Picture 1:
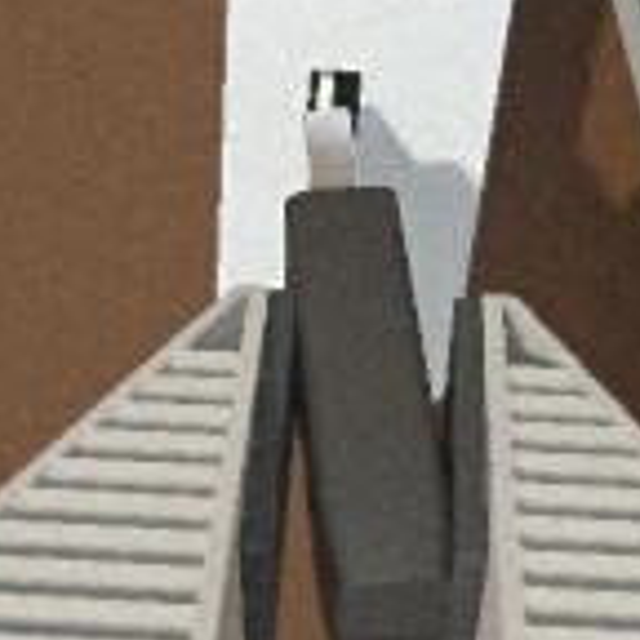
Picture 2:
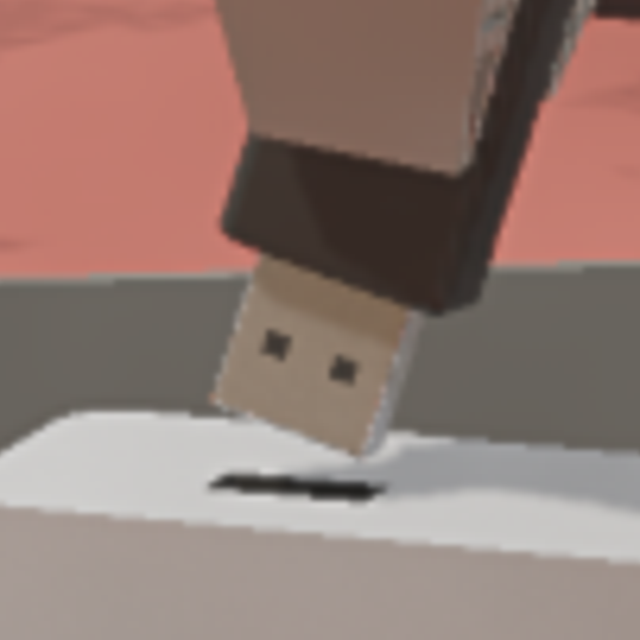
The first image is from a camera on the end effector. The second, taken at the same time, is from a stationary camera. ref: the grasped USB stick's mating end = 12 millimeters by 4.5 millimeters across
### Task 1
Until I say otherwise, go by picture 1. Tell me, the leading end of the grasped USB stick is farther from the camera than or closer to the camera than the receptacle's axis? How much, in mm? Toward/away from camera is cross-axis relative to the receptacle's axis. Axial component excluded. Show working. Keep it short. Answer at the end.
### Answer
Picture 1: leading end at (323, 150), receptacle at (331, 125)
Picture 2: leading end at (295, 428), receptacle at (296, 487)
Let g be the gap along the axis, d the offset away from picture 1's camera, and s the offset to the right in picture 1
s ≈ -0.7 mm
In picture 1 it looks 2.5 mm out along the axis: 0.51 g + 0.86 d = 2.5
In picture 2 it looks 4.2 mm out along the axis: 0.96 g - 0.1 d + 0.25 s = 4.2
Solving: g = 4.6 mm, d = 0.2 mm
So: 0.2 mm farther

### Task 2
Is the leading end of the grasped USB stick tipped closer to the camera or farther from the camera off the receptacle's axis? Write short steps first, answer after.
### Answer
If it were straight, the grasped USB stick would be seen about 32° from end-on
It's seen about 49° from end-on
Its back end leans 49 - 32 = 17° farther from the camera, so its leading end points closer to the camera
So: closer

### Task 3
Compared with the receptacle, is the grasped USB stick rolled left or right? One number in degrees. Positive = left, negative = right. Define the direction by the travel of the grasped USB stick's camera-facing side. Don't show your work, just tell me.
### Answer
3

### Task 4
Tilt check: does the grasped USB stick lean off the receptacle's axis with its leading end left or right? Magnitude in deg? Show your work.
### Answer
Leading end at (323, 150)
30 mm back along its center line: (360, 409)
If it were straight, that would be at (311, 342)
The difference has a component of 54.4 px right
At about 11.86 px/mm, that's 54.4 / 11.86 = 4.6 mm
Its back end leans asin(4.6 / 30) = 9° that way, so its leading end points left
So: 9° left

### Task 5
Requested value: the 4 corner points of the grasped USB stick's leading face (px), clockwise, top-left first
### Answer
(301, 109), (348, 107), (344, 188), (300, 191)

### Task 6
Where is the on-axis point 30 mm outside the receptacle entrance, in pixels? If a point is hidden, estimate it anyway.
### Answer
(321, 306)

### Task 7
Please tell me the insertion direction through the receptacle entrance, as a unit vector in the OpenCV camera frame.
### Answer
[0.05, -0.60, 0.80]

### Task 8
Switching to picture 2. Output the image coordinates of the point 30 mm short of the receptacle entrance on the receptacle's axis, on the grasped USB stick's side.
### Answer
(288, 78)

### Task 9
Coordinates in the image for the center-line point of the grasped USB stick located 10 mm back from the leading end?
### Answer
(337, 297)

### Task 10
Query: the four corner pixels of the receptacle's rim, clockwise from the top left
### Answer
(200, 489), (228, 471), (392, 485), (366, 503)

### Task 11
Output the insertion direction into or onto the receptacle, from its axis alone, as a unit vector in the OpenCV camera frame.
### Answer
[0.01, 0.96, 0.26]

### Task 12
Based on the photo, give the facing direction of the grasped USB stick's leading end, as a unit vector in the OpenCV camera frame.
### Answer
[-0.30, 0.93, 0.20]

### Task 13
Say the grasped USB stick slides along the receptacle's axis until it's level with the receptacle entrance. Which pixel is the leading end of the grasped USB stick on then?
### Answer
(296, 489)

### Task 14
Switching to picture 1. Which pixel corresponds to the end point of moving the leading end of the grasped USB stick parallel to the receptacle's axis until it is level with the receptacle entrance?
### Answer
(325, 127)
